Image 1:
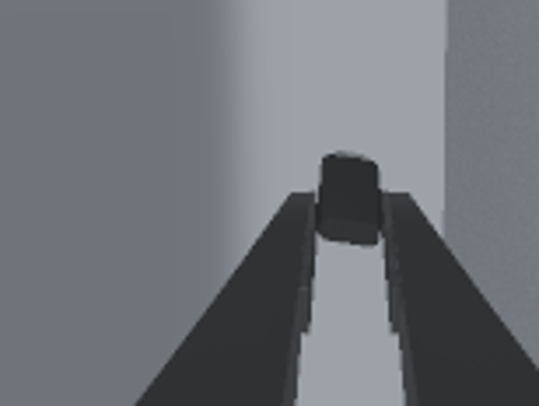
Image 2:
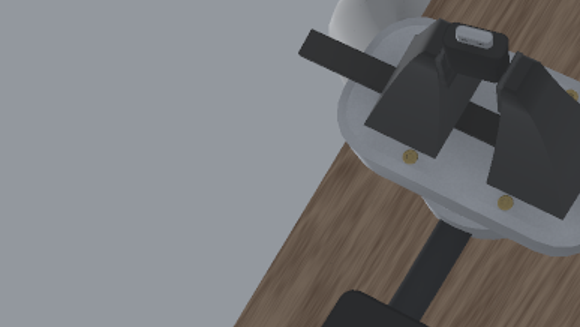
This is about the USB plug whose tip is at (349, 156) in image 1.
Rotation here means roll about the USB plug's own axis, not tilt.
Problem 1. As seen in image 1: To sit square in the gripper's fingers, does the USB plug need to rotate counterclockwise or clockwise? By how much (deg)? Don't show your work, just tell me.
counterclockwise, 9°
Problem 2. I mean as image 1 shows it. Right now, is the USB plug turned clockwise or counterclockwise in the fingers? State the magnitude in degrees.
clockwise, 9°
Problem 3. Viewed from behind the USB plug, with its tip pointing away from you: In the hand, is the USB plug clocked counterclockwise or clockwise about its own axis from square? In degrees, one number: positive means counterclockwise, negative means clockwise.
-9
